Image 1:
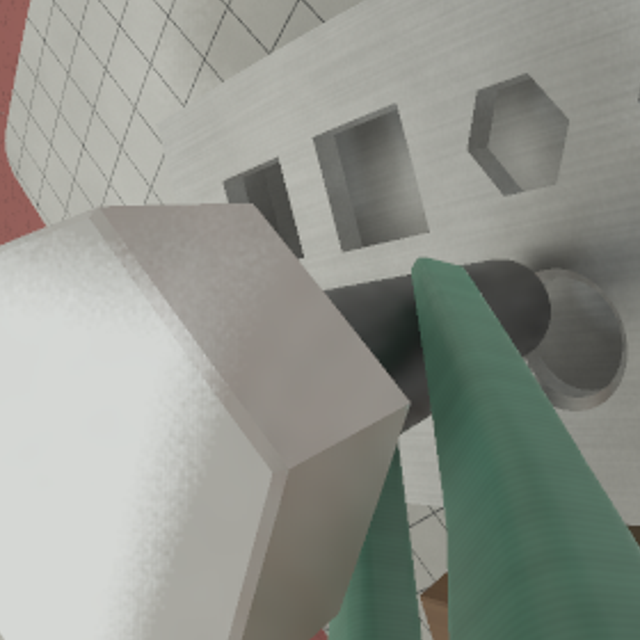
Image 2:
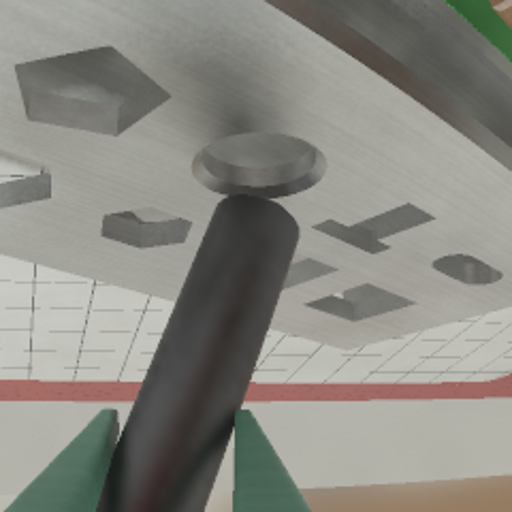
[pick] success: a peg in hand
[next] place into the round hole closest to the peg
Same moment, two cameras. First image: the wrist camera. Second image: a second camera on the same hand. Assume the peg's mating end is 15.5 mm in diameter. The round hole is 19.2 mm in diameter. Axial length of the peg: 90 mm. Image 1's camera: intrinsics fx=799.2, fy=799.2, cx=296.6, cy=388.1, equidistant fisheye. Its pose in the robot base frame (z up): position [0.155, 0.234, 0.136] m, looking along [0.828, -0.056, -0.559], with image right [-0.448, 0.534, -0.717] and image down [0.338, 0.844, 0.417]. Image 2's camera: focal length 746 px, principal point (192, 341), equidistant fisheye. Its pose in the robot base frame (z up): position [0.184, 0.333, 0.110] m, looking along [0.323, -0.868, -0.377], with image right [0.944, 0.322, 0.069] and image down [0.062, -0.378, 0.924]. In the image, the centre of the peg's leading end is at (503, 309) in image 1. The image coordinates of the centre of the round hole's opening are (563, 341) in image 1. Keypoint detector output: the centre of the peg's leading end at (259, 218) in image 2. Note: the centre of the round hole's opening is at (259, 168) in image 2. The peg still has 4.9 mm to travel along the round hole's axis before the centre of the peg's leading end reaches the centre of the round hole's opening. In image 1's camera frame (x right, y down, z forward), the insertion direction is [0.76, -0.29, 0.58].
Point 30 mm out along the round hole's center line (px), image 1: (439, 400)
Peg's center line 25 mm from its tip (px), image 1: (448, 330)
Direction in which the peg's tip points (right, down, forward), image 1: [0.51, -0.20, 0.84]
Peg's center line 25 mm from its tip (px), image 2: (213, 339)
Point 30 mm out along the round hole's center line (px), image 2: (262, 342)
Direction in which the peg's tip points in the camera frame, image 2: [0.33, -0.84, 0.42]
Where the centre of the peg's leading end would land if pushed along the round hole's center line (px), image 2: (258, 194)
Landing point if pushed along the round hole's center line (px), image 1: (521, 302)
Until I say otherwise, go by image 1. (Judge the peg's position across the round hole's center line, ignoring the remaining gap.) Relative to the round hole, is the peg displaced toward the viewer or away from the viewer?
Away from the viewer
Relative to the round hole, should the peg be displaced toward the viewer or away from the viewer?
Toward the viewer
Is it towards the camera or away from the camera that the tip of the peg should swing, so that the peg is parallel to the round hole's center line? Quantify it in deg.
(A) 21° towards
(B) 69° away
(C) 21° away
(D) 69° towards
A
